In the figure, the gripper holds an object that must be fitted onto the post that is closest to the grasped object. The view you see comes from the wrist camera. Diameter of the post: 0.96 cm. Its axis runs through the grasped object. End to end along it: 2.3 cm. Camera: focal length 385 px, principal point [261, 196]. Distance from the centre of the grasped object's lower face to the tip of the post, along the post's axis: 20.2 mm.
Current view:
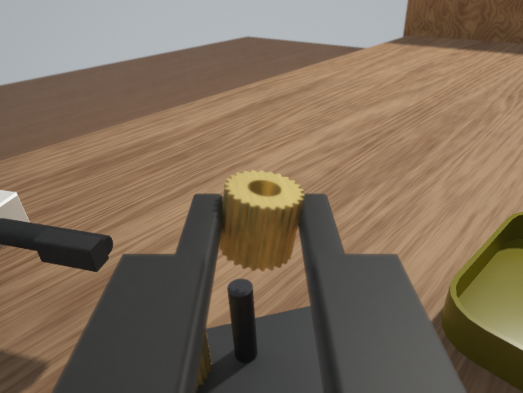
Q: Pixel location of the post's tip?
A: [240, 287]

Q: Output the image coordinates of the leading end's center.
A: [255, 247]

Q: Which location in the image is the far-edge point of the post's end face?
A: [239, 278]

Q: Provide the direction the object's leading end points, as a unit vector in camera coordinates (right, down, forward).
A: [-0.13, 0.87, 0.48]

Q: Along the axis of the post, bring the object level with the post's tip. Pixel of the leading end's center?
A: [258, 290]

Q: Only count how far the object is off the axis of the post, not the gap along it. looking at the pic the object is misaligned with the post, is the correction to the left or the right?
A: to the left

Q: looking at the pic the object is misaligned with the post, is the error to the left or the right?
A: to the right

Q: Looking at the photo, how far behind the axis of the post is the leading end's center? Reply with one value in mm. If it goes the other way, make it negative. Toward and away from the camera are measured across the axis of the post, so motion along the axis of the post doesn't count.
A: -2.4

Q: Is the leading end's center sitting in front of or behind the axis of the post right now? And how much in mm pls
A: In front, 2.4 mm

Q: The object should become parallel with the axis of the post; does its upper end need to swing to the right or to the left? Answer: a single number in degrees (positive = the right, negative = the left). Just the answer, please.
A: -10
